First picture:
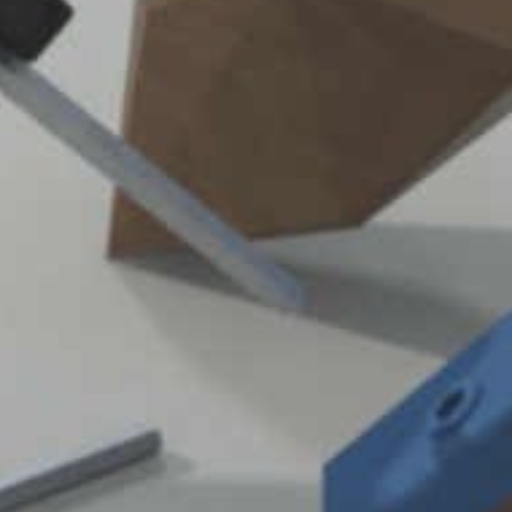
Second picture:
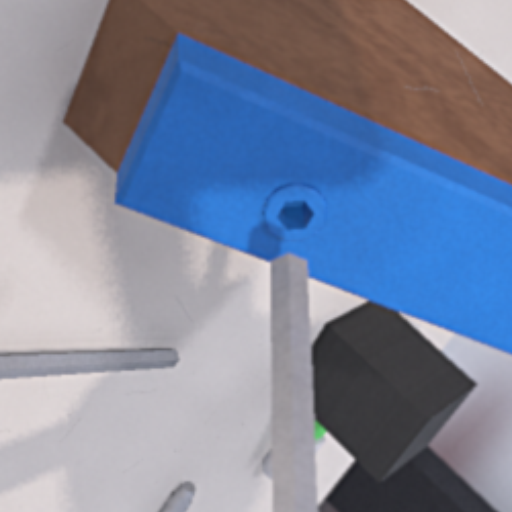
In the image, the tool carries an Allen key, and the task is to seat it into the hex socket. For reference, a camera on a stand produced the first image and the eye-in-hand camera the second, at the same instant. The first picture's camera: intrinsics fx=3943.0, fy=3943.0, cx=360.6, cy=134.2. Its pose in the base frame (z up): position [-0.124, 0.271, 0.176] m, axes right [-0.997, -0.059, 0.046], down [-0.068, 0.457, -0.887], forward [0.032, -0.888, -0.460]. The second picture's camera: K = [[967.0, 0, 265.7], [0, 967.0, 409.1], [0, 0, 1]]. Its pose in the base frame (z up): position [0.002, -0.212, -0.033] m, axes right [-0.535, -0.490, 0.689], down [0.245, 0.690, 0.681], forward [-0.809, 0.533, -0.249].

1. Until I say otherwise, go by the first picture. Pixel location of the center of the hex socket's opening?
(449, 404)

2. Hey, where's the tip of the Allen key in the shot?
(292, 301)

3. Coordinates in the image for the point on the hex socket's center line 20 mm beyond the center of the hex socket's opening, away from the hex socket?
(340, 307)

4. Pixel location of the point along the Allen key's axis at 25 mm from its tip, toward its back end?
(155, 191)

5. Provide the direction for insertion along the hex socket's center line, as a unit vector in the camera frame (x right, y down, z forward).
[0.69, 0.64, 0.34]

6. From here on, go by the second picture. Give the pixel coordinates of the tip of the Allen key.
(288, 267)

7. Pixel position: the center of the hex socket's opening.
(295, 215)

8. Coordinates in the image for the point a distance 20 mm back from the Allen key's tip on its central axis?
(291, 392)

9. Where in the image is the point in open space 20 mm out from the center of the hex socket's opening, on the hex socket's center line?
(308, 297)

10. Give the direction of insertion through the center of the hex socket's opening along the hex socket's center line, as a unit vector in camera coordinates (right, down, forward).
[-0.06, -0.69, 0.73]

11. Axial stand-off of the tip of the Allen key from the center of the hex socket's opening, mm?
23 mm

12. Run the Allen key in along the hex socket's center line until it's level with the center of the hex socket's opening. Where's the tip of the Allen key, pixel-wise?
(276, 173)

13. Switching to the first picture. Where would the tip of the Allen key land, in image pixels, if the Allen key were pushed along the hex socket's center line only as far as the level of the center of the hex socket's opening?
(415, 411)

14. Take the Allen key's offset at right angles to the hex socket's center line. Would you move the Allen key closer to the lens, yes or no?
Yes

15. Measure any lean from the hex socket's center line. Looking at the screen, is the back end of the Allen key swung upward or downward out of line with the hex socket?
downward

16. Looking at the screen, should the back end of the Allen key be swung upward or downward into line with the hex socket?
upward

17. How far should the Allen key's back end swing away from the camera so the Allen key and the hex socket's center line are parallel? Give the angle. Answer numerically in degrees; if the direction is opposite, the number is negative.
9

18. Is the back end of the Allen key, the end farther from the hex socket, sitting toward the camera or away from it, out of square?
Toward the camera

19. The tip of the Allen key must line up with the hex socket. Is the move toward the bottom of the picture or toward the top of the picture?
up

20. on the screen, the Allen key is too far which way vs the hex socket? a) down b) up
a
